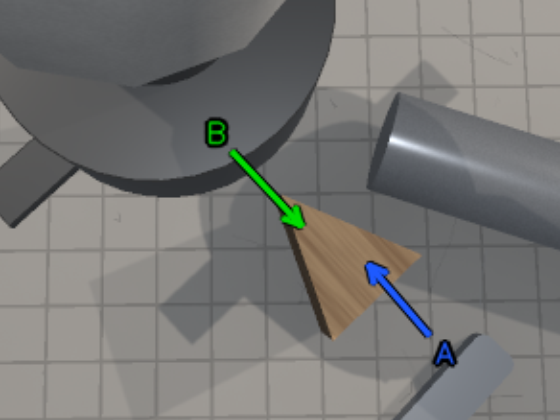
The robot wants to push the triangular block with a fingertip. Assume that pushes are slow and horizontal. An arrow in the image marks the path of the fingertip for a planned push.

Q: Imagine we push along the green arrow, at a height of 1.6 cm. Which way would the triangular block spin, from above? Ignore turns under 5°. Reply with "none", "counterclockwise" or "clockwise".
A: none
